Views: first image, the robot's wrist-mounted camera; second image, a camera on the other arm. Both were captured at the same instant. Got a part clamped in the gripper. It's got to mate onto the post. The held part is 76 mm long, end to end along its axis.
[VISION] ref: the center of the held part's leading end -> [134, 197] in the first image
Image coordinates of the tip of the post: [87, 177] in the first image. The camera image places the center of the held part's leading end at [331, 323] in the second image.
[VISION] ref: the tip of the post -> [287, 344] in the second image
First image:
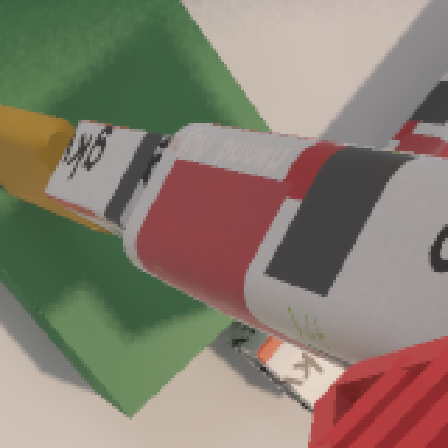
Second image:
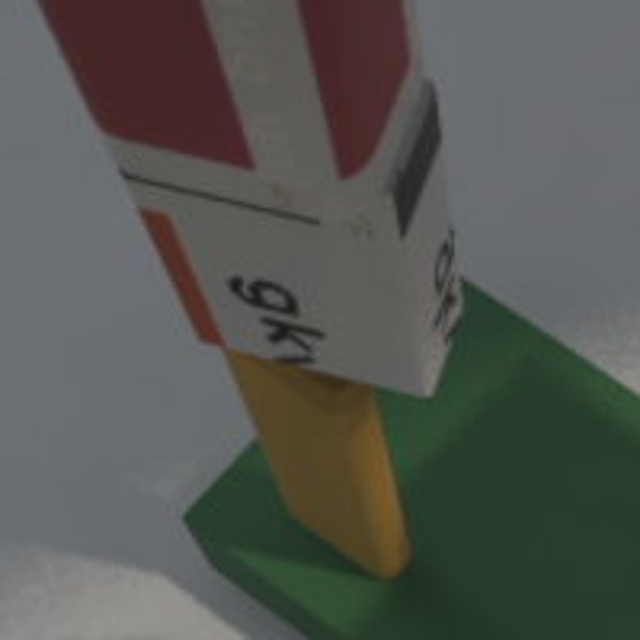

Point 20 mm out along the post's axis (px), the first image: [159, 201]
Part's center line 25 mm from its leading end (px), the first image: [234, 228]
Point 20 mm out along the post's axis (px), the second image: [232, 175]
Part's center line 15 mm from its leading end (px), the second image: [292, 192]
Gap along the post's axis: 4.2 mm
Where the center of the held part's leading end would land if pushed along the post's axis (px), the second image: [339, 353]
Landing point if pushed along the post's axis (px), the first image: [119, 192]
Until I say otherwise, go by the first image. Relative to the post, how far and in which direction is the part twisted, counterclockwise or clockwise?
It's twisted 21.3° counterclockwise.
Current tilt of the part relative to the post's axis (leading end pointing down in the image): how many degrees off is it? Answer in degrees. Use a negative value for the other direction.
+0.4
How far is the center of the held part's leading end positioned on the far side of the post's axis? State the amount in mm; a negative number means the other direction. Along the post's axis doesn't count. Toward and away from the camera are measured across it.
+4.7
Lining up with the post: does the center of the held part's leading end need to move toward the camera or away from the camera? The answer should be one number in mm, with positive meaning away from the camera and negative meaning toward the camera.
-4.7
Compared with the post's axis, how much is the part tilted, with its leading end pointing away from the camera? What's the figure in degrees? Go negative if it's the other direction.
+1.3
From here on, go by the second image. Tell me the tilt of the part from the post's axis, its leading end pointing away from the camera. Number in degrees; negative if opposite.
-0.9
